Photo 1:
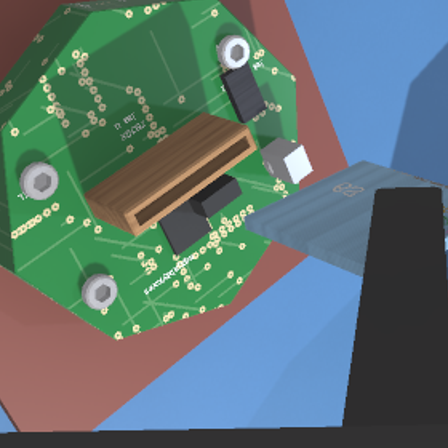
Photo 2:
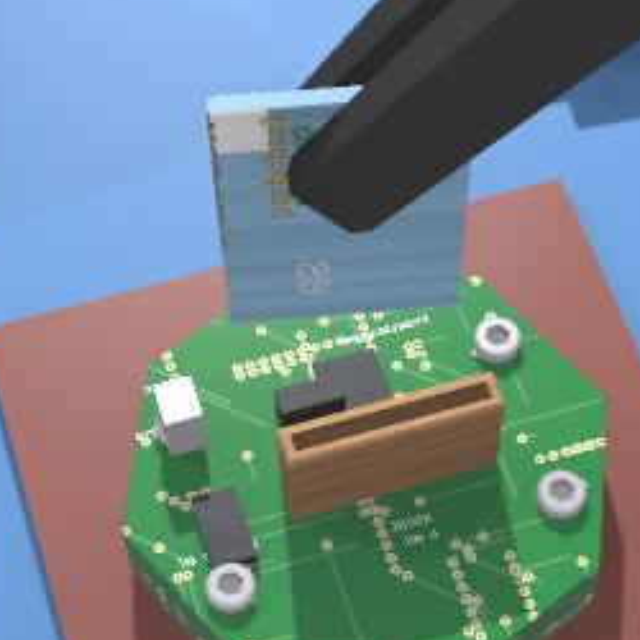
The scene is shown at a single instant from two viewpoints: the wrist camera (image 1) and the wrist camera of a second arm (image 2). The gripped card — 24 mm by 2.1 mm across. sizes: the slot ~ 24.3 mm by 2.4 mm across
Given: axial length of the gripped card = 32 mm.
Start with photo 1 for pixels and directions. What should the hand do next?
Roll the gripped card 12° counterclockwise, as seen from its back end. Shift the gripped card 4.2 mm toward the bottom of the picture and 3.8 mm to the near side. Then push it straight in.
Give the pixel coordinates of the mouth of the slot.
[194, 179]
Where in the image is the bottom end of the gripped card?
[305, 193]
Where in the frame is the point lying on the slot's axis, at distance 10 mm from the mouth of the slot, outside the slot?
[227, 192]
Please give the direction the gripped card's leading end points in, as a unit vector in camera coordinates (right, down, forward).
[-0.67, -0.19, 0.71]
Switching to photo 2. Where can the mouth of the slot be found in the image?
[391, 416]
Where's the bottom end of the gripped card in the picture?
[343, 307]
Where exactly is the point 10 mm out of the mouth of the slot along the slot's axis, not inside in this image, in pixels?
[393, 368]
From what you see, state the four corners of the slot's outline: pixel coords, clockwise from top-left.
[289, 434], [485, 381], [492, 397], [295, 451]
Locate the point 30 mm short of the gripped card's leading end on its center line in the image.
[340, 110]
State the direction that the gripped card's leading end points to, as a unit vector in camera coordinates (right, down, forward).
[0.01, 0.40, 0.92]
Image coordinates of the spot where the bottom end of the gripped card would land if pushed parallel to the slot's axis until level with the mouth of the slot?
[344, 426]
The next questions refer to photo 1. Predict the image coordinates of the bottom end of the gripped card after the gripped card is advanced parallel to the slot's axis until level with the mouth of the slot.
[220, 163]
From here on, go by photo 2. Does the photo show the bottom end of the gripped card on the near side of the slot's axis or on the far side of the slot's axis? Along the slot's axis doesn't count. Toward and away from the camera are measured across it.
Near side
